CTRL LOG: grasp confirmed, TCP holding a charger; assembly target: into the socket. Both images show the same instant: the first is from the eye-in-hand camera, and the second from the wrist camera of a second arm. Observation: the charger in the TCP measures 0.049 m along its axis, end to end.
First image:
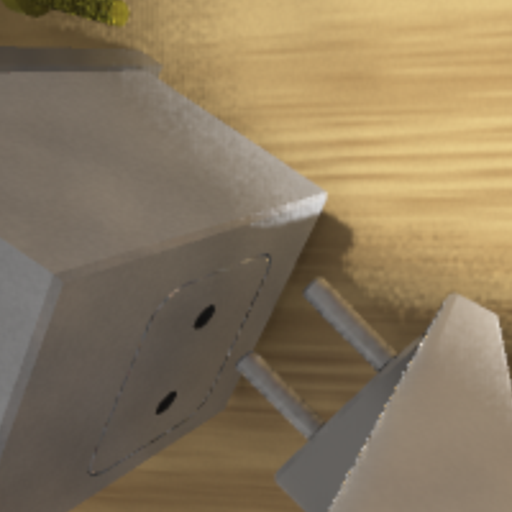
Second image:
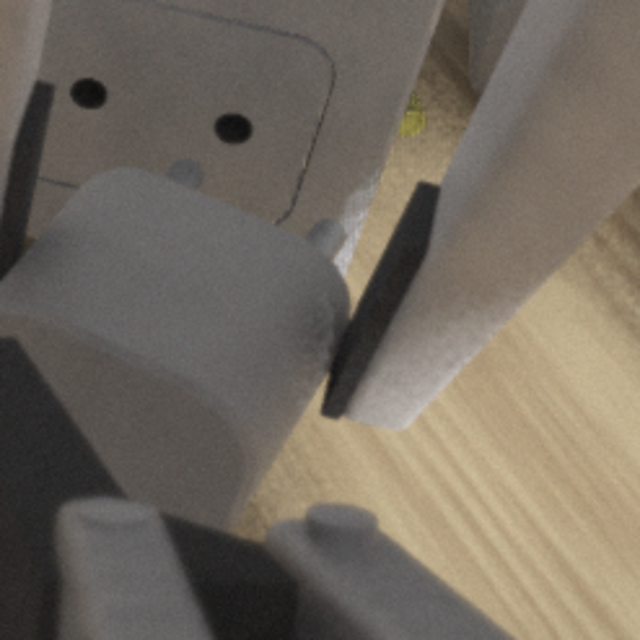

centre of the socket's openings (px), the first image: (184, 361)
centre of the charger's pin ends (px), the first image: (276, 321)
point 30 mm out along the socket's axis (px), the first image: (331, 460)
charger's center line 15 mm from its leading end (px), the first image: (340, 387)
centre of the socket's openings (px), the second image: (160, 111)
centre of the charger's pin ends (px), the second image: (258, 200)
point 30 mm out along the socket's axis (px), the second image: (117, 250)
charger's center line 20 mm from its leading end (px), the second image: (196, 287)
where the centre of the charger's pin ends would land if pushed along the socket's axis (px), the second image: (269, 154)
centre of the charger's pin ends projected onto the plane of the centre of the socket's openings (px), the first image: (225, 287)

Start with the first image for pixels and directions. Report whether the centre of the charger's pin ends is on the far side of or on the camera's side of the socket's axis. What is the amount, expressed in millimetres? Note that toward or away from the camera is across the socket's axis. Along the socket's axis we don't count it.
6.3 mm to the camera's side

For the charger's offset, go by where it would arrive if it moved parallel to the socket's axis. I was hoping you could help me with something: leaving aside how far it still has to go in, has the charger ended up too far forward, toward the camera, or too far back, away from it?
forward

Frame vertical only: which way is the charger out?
Toward the top

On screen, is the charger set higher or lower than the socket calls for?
higher

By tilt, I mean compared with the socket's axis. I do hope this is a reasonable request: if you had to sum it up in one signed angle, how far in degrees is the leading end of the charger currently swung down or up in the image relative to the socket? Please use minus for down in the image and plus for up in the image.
+11°

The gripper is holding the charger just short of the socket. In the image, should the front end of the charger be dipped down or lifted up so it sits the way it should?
down

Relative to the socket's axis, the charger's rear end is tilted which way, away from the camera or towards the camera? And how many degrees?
9 degrees away

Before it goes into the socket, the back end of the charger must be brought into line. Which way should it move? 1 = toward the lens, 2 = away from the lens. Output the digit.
1

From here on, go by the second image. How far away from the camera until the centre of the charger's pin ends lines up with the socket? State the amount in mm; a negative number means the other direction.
-2.8

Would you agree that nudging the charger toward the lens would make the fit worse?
No
